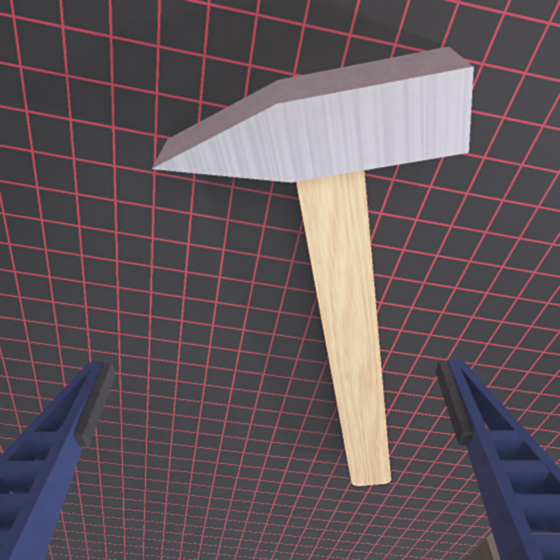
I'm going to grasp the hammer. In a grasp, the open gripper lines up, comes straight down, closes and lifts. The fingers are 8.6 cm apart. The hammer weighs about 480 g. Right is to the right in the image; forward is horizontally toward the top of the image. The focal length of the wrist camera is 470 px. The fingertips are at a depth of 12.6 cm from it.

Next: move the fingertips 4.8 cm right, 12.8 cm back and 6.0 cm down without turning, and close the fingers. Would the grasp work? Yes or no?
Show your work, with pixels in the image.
Open fingertips: [288, 446] and [450, 445]
Their height above the table: 2.6 cm
Way in: clear.
Between the pads: nothing. They close 0.6 cm short of it.
Answer: No
